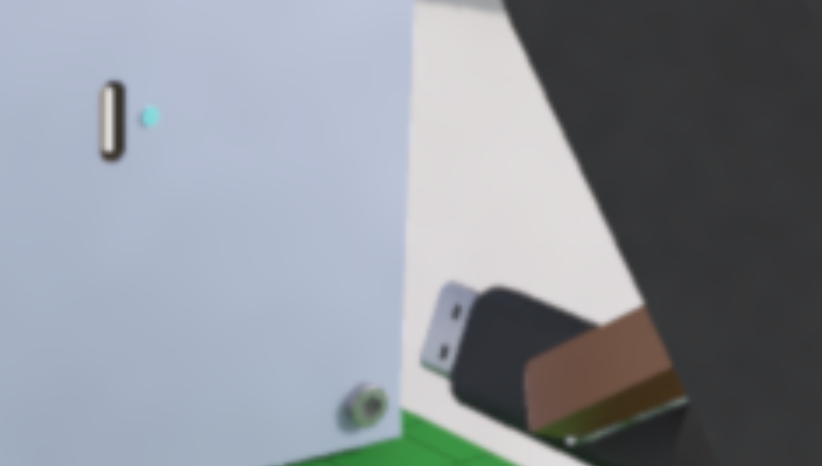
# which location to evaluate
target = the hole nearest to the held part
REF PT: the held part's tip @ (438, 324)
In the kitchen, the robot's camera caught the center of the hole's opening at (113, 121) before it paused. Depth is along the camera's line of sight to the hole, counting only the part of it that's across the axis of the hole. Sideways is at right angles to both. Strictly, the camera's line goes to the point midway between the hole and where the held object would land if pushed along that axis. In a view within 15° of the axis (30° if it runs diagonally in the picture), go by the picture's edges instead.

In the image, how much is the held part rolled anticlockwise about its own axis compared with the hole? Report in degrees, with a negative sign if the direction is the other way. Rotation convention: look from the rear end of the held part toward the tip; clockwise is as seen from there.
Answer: -21
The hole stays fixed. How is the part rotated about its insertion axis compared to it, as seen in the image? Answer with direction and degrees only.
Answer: clockwise 21 degrees
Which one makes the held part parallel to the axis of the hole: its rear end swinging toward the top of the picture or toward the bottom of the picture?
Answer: Down
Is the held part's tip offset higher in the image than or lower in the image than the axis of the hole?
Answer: Lower
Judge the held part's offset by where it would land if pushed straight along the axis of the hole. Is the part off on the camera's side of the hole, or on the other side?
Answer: the other side
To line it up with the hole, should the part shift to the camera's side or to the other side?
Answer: the camera's side
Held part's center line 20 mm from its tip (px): (580, 388)
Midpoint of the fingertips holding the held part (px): (601, 418)
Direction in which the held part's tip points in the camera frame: [-0.53, -0.26, 0.81]
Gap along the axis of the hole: 58.5 mm
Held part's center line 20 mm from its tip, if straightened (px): (578, 399)
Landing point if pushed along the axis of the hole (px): (109, 148)
